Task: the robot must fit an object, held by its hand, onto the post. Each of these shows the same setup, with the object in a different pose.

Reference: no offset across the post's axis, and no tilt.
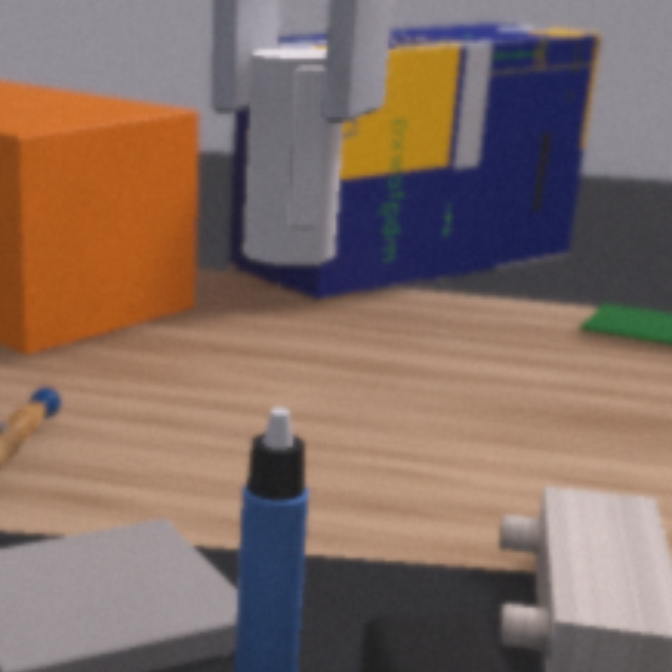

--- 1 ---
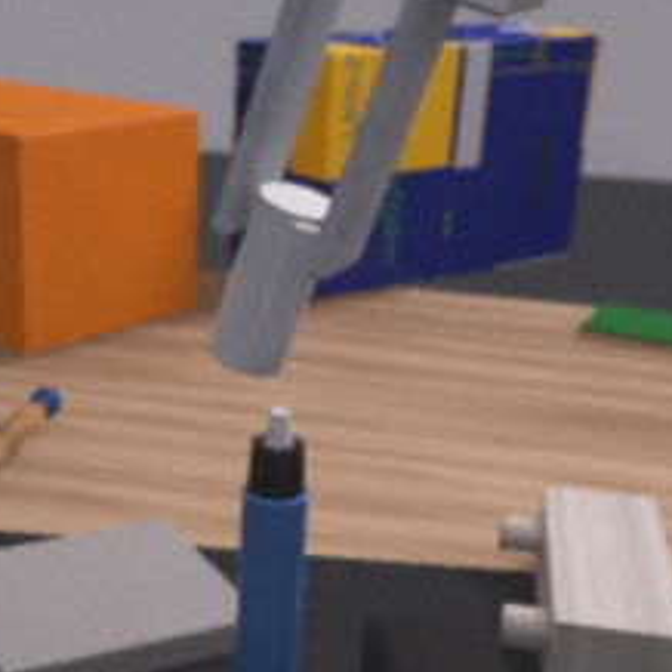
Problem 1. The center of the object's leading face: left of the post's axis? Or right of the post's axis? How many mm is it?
left, 6 mm
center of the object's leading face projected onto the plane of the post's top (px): [244, 375]

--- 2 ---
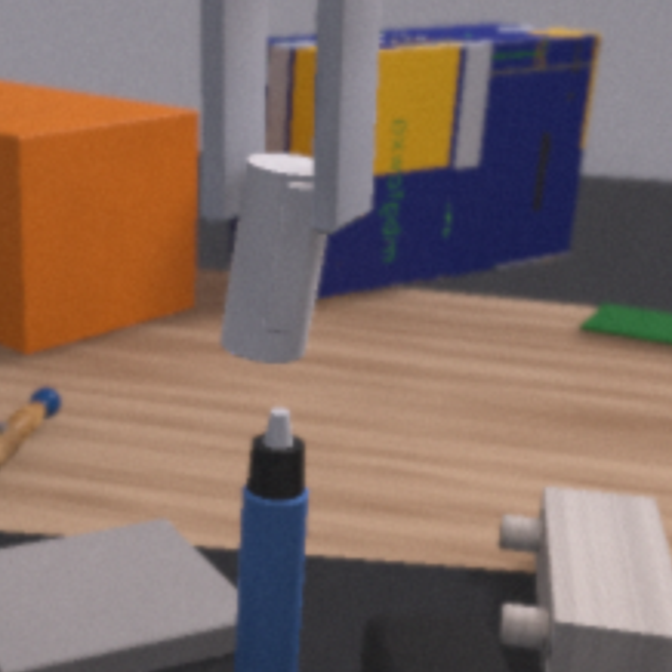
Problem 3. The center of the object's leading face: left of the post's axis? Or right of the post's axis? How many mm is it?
left, 3 mm
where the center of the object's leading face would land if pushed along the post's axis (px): [259, 406]

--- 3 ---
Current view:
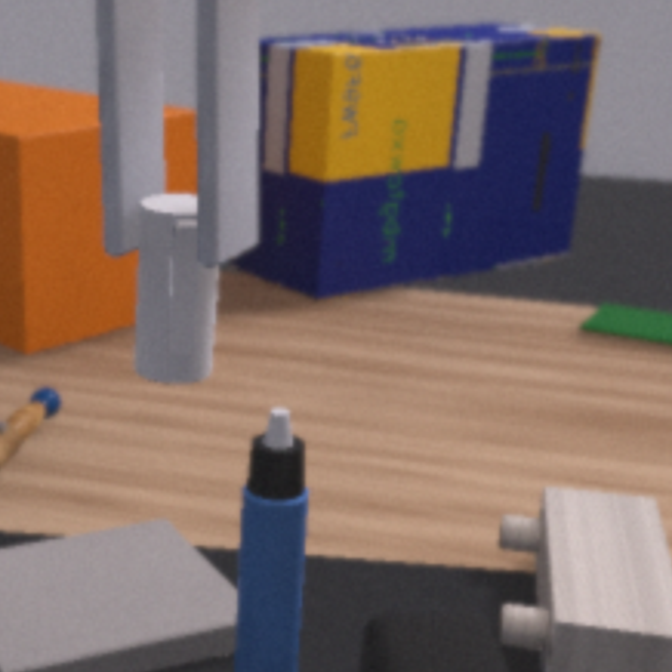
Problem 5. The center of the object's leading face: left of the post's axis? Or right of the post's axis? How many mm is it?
left, 18 mm
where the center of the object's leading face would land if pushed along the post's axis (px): [172, 372]

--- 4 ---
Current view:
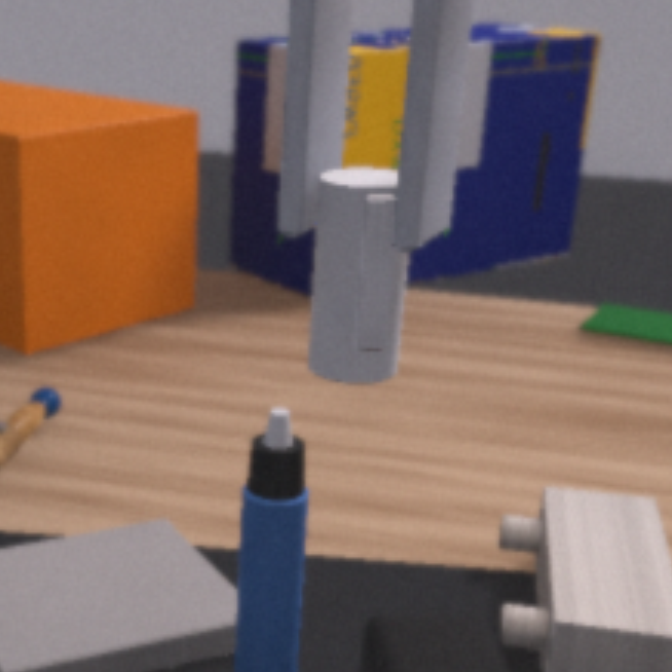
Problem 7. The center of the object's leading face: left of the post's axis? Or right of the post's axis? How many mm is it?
right, 11 mm
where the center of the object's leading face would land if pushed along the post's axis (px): [347, 424]

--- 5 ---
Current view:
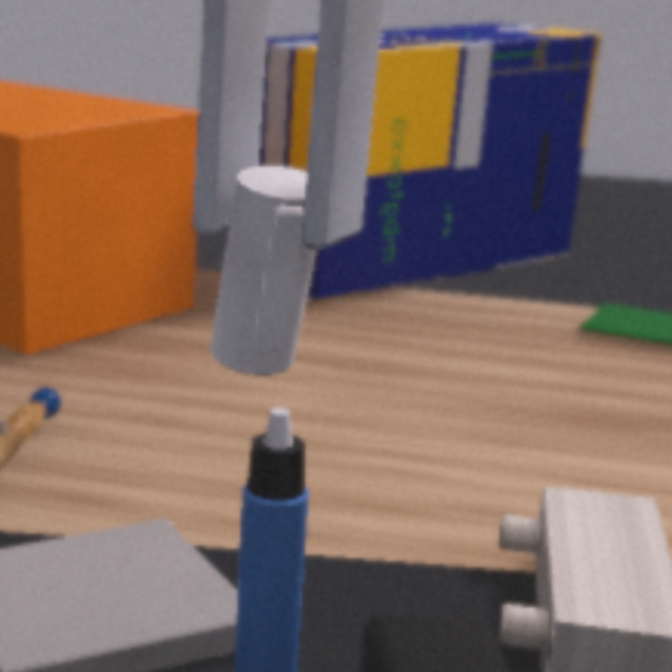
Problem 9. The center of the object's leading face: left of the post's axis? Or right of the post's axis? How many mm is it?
left, 5 mm
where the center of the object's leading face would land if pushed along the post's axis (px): [249, 402]

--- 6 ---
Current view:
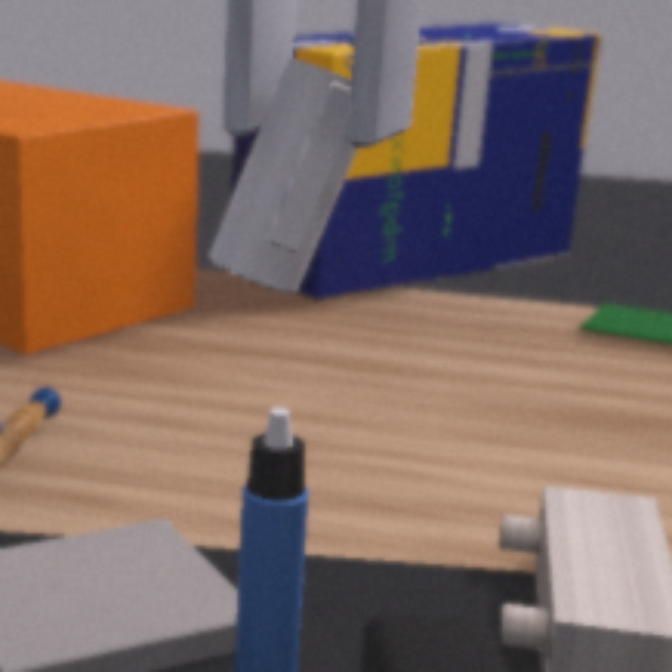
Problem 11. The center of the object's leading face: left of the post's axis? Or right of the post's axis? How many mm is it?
left, 5 mm
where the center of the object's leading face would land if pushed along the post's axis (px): [244, 440]

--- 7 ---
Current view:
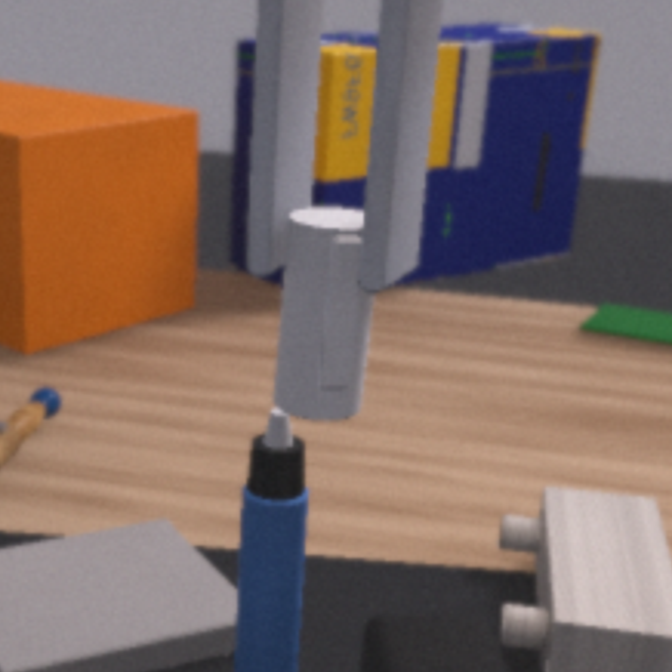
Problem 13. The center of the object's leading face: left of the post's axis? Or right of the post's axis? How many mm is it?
right, 6 mm
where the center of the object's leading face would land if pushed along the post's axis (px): [315, 425]
